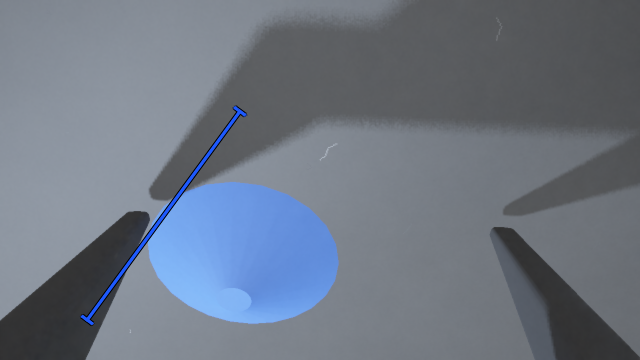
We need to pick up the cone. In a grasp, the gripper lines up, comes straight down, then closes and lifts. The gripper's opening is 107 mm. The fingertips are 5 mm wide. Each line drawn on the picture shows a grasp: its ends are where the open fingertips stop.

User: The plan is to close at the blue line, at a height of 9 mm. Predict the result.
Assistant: The fingers miss it, and close on air.
